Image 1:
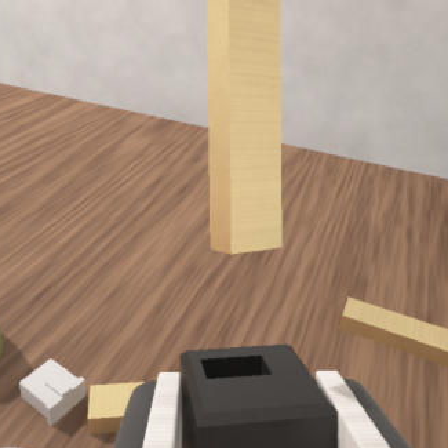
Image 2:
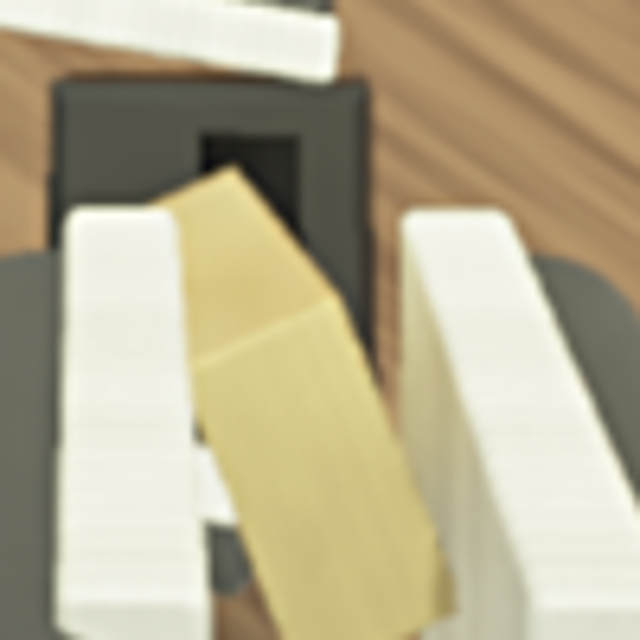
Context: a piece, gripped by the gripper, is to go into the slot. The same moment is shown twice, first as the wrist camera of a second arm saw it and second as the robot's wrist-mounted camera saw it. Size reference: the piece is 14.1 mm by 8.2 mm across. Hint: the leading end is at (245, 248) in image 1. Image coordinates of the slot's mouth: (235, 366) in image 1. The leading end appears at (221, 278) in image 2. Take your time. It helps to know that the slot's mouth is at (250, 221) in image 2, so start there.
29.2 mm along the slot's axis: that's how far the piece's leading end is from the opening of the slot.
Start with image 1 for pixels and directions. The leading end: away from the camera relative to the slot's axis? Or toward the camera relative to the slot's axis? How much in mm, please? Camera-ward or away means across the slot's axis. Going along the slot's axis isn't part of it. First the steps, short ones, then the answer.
Leading end at (245, 248), slot at (235, 366)
Gap along the axis ≈ 29.2 mm
Pushed straight in, it lands at (243, 369)
Its miss has a component of 2.6 px toward the camera
Scale that way ≈ 2.13 px/mm
Offset = 2.6 / 2.13 = 1.2 mm
Answer: Toward, 1.2 mm
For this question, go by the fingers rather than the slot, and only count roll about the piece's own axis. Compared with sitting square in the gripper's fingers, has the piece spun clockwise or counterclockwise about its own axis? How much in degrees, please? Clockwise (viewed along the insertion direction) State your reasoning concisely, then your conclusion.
Across its leading end, its midline runs from (220, 252) to (270, 245)
Square in the fingers, that would run from (215, 249) to (276, 247)
So it's rolled about 23° counterclockwise
Answer: Counterclockwise, 23 degrees
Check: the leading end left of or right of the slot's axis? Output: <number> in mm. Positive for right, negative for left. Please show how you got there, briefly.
Leading end at (245, 248), slot at (235, 366)
Gap along the axis ≈ 29.2 mm
Pushed straight in, it lands at (243, 369)
Its miss has a component of 8.3 px right
Scale that way ≈ 4.26 px/mm
Offset = 8.3 / 4.26 = 1.9 mm
Answer: +1.9
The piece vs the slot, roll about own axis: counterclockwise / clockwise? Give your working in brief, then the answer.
Across its leading end, its midline runs from (220, 252) to (270, 245)
Matched to the slot, that would run from (215, 249) to (276, 247)
So it's rolled about 23° counterclockwise
Answer: Counterclockwise
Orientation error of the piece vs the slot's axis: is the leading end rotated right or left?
Right
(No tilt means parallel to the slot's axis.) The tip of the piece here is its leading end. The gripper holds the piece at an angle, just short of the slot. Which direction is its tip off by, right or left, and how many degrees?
Right, 2 degrees
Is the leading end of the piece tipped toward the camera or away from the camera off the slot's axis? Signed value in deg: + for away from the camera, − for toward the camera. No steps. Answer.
-5
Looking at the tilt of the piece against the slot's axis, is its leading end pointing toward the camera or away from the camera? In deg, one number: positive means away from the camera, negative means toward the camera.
-5
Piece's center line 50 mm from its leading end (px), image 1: (244, 25)
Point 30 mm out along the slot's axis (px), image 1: (237, 243)
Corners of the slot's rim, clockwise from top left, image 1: (200, 359), (261, 355), (272, 374), (206, 379)
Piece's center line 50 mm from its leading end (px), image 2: (267, 375)
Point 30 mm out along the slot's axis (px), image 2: (242, 258)
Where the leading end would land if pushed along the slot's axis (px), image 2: (232, 239)
